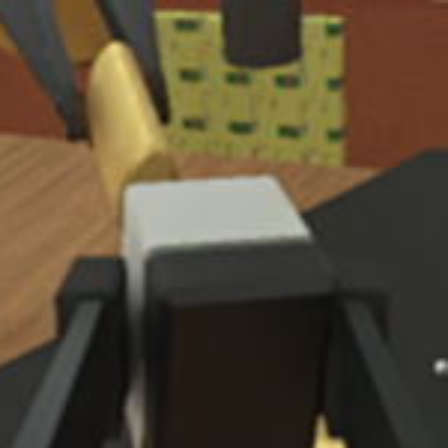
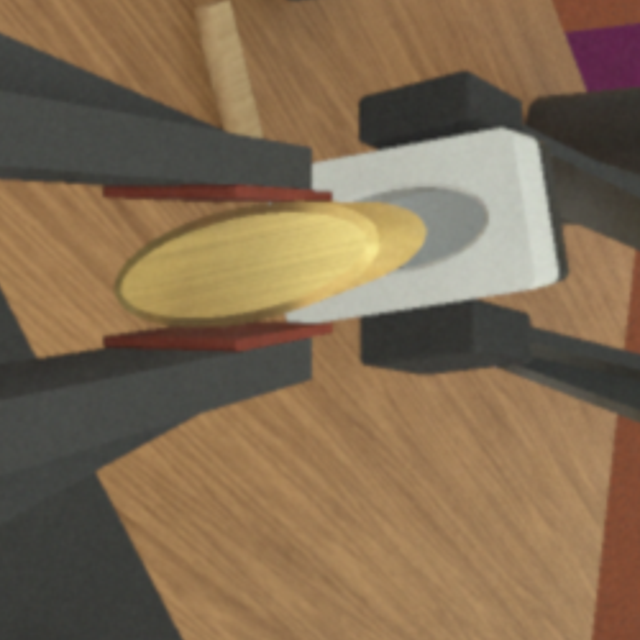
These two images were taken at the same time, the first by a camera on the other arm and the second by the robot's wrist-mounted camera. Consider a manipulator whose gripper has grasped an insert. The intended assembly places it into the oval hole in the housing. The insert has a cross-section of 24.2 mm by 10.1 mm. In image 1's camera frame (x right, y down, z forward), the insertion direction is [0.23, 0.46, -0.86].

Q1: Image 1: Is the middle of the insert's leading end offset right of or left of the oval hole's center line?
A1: Left

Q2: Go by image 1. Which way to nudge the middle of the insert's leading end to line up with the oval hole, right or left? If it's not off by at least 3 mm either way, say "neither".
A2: neither

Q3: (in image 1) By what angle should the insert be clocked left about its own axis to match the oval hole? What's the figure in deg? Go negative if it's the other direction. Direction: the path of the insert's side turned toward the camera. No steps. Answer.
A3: +2.9

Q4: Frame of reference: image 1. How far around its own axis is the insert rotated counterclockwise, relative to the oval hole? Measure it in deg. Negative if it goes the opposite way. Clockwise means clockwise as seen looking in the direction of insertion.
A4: +2.9

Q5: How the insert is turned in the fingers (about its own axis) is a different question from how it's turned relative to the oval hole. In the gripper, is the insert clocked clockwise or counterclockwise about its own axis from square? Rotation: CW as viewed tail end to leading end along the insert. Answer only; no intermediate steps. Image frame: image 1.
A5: Counterclockwise

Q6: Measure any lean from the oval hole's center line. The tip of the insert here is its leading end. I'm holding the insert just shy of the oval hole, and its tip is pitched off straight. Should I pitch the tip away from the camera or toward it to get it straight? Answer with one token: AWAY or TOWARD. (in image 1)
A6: TOWARD

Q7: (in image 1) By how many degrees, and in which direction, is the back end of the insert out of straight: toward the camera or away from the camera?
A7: 10.1°, toward the camera
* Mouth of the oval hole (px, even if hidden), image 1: (196,289)
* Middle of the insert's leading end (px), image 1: (148,204)
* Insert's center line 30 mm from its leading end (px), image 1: (115,108)
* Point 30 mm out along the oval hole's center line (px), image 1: (158,193)
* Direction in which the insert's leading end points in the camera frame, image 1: [0.26, 0.60, -0.76]
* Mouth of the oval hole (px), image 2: (396,228)
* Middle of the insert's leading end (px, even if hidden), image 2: (324,250)
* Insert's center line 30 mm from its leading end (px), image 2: (258,262)
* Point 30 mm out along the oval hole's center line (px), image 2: (312,229)
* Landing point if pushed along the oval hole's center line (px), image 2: (398,246)
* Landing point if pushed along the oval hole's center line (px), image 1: (180,291)
